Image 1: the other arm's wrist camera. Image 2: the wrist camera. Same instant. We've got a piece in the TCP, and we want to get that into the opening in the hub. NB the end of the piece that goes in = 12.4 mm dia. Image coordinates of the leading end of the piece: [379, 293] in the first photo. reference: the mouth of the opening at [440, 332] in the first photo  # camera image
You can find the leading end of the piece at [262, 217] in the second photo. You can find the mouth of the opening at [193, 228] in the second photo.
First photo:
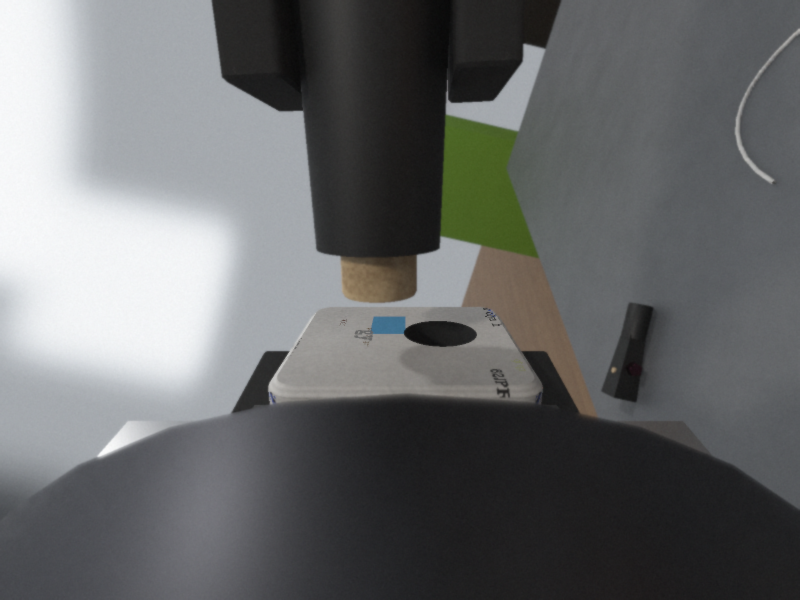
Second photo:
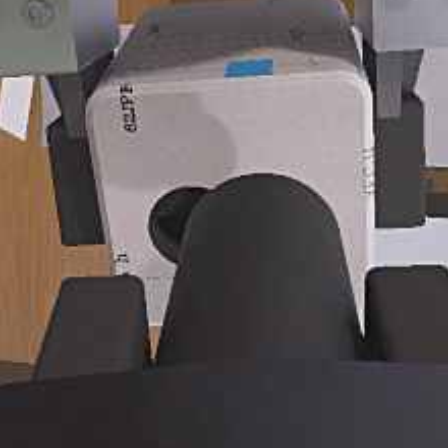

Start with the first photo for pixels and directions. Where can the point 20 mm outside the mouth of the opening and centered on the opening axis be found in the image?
[443, 223]

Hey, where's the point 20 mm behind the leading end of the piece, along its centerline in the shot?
[376, 167]

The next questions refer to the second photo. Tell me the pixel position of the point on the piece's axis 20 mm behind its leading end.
[261, 295]

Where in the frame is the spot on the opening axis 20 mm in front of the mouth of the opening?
[180, 297]

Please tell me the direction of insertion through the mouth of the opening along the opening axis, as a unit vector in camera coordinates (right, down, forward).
[0.04, -0.44, 0.90]

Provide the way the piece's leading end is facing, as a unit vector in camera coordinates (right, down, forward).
[0.03, -0.46, 0.89]

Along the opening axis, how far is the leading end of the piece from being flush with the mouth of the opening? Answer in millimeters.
9.1 mm

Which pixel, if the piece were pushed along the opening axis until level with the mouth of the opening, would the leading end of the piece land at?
[263, 189]

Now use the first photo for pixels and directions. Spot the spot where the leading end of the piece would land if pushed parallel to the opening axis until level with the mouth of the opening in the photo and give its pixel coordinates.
[380, 343]

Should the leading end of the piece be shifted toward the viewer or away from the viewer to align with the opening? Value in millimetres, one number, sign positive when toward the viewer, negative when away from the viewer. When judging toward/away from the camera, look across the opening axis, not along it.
-5.6

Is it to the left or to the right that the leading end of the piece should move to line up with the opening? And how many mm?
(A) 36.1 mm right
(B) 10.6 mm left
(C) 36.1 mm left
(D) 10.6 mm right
D

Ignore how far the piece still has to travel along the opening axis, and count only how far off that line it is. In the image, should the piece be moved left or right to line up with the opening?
Right

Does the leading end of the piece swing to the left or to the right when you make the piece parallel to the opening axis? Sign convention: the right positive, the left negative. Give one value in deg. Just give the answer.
0

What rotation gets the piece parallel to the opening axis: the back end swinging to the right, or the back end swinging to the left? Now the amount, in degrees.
0 deg

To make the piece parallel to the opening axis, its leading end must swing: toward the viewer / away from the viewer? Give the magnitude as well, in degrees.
1 deg away

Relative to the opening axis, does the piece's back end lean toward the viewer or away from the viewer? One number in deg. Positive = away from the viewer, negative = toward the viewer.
1
